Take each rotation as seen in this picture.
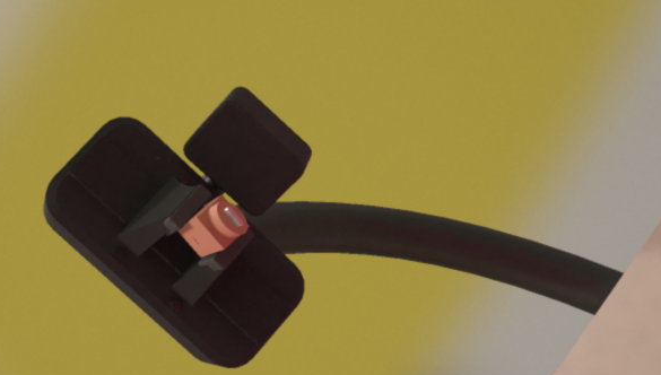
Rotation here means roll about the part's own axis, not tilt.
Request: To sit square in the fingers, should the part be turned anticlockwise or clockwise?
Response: Anticlockwise
